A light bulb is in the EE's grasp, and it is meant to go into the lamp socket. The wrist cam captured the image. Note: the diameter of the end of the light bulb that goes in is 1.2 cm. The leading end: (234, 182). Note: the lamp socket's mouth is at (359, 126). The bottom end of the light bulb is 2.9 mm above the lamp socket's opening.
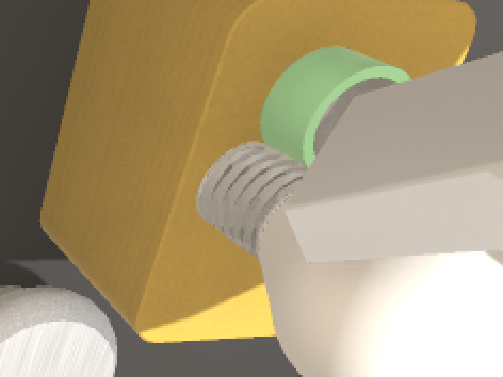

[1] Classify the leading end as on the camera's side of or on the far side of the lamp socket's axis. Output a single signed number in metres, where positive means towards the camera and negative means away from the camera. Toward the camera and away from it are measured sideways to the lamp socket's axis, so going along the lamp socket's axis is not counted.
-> +0.014
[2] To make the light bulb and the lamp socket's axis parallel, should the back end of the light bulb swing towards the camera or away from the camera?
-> towards
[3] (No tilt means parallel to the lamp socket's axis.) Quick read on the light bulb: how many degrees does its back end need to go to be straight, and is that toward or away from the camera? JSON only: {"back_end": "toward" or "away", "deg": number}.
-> {"back_end": "toward", "deg": 7}
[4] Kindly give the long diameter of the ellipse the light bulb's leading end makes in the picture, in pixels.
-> 97 px
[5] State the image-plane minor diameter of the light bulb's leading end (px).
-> 57 px
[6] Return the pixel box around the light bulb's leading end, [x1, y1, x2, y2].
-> [195, 140, 273, 222]
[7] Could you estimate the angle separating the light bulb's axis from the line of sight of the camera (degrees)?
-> 51°
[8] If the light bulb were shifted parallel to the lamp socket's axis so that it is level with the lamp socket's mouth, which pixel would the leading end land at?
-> (221, 173)
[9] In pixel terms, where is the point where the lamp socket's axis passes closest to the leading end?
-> (375, 133)
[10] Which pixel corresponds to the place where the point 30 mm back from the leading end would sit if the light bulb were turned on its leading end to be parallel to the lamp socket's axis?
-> (411, 303)
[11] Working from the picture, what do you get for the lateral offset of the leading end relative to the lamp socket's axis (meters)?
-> 0.019 m
